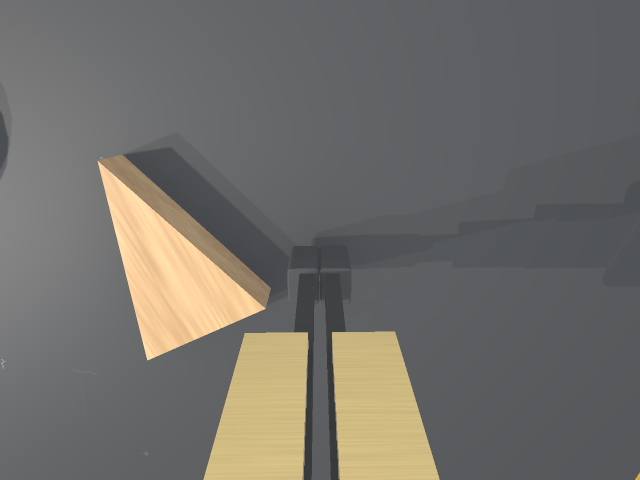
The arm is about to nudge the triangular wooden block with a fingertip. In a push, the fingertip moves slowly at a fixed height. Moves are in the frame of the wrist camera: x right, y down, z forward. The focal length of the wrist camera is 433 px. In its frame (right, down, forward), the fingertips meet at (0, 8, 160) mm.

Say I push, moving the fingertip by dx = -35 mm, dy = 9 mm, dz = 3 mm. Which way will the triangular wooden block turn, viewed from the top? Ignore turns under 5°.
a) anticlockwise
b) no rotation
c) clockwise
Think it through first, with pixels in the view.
The push goes from (319, 261) to (224, 285).
In the view, it goes mostly left.
The center of mass is at (180, 272).
The push's line passes below the center of mass.
Pushing left, below the center of mass, turns it clockwise.
Answer: c

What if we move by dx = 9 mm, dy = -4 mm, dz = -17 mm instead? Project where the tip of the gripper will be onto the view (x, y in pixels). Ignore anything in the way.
(345, 252)
